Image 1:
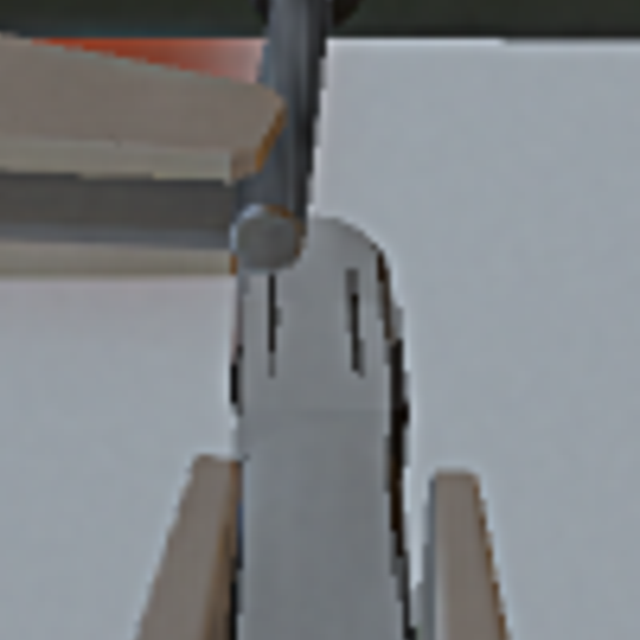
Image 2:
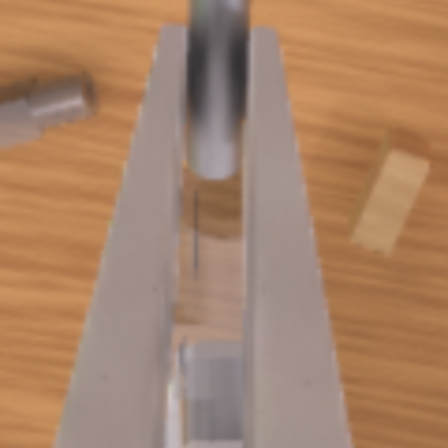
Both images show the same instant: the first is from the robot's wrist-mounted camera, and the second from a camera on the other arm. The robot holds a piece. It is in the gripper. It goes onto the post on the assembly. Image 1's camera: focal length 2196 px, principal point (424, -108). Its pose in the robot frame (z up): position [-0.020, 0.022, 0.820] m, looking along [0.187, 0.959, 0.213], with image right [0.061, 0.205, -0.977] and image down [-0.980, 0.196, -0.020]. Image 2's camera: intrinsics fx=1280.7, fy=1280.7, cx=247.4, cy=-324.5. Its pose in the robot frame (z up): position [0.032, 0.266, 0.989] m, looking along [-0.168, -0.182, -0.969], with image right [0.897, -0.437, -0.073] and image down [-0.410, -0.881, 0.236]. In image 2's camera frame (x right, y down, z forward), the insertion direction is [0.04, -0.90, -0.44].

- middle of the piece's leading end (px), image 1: (312, 285)
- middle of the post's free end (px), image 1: (266, 241)
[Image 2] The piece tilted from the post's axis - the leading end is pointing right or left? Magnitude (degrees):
left, 1 degree
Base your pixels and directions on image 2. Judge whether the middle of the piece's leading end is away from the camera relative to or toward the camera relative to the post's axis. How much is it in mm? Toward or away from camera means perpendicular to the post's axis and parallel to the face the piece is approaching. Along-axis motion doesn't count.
away, 4.2 mm
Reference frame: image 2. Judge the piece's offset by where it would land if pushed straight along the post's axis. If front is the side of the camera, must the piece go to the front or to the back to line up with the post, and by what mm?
To the front, 4.2 mm.
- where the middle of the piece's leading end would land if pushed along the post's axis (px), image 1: (318, 229)
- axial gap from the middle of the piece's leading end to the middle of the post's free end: 9.7 mm
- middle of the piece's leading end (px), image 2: (224, 194)
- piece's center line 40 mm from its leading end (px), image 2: (222, 404)
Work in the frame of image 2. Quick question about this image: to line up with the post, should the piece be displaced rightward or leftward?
It should be displaced leftward.
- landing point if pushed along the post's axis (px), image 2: (226, 130)
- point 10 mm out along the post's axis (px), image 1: (258, 300)
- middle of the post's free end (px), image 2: (214, 159)
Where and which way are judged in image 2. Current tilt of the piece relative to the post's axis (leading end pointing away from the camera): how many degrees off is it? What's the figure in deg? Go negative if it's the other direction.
-3
